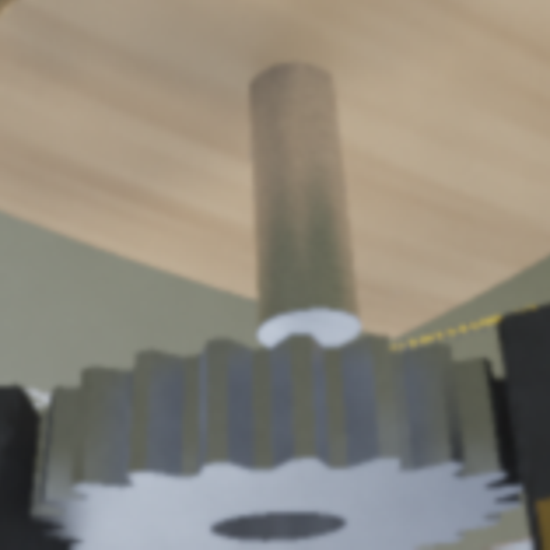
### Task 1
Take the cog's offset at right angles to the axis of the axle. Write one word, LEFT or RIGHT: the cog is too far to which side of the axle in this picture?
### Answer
LEFT
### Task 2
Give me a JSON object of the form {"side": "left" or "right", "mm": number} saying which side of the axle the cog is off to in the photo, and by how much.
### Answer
{"side": "left", "mm": 3.2}
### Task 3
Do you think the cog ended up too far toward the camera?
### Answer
Yes
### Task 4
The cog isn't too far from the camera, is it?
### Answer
No, it isn't.
